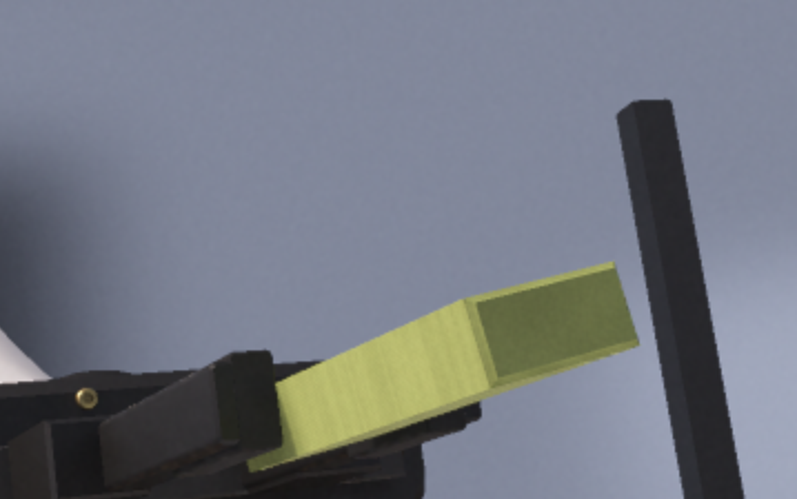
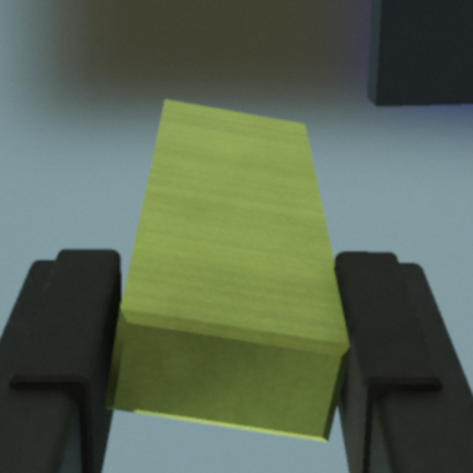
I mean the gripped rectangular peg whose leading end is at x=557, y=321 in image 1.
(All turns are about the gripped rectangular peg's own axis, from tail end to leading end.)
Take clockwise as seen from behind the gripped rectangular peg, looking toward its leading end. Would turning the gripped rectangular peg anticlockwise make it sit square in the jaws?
yes

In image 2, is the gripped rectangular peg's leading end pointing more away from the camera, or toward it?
away
